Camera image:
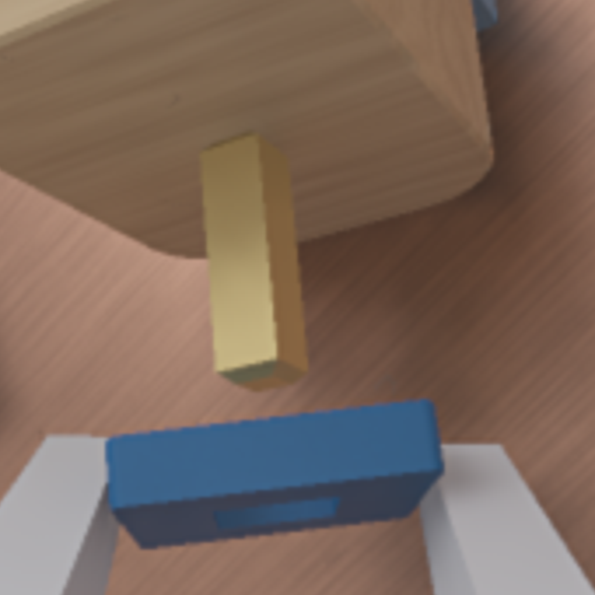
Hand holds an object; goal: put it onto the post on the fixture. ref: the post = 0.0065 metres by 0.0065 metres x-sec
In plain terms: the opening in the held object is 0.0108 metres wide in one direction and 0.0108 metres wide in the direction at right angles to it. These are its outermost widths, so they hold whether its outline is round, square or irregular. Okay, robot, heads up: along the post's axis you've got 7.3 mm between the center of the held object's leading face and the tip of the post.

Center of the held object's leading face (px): (269, 450)
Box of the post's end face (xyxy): [234, 376, 292, 392]
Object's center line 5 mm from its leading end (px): (275, 505)
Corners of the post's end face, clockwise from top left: (234, 384), (272, 376), (292, 384), (255, 392)
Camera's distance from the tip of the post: 11.3 cm
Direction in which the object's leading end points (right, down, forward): [-0.12, -0.96, 0.26]
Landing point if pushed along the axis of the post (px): (262, 373)
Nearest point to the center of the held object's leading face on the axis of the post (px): (270, 459)
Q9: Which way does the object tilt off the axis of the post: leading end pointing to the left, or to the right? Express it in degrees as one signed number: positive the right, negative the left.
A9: -2.2
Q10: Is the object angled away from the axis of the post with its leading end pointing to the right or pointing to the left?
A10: Left
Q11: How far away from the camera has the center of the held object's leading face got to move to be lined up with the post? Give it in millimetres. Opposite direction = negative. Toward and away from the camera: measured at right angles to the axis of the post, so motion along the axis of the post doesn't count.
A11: 4.0
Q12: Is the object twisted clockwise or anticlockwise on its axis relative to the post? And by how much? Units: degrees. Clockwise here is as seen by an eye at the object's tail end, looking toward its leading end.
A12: Clockwise, 28.5°
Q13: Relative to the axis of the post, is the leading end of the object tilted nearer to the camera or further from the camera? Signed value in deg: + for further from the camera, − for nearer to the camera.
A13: -0.5
